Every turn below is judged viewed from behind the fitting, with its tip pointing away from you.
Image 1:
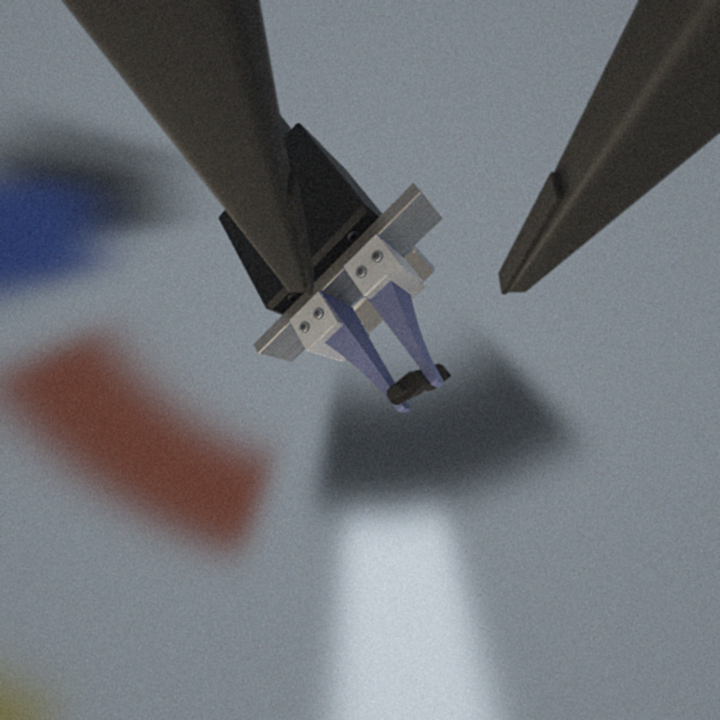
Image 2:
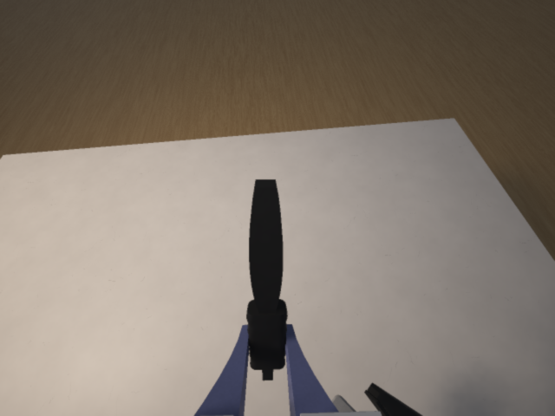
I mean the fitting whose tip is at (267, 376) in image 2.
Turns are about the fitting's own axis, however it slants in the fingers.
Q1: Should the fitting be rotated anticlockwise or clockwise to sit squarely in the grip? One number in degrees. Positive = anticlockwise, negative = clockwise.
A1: 0
